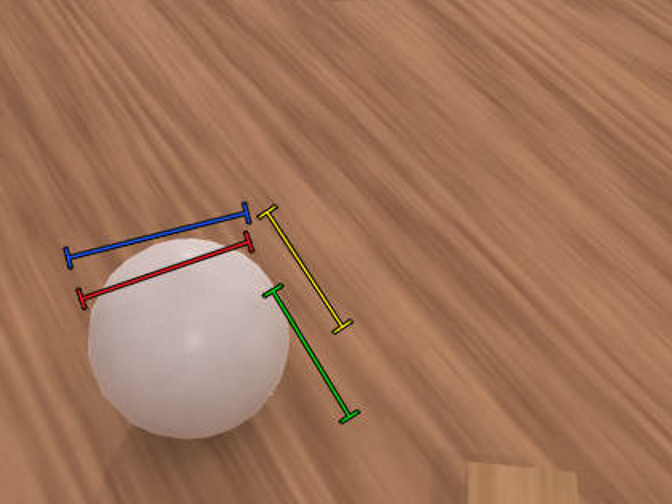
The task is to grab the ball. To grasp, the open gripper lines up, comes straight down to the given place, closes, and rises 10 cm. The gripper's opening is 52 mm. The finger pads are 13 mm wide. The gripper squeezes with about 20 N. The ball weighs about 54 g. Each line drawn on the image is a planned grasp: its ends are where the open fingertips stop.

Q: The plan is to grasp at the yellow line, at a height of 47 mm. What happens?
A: The fingers miss it, and close on air.
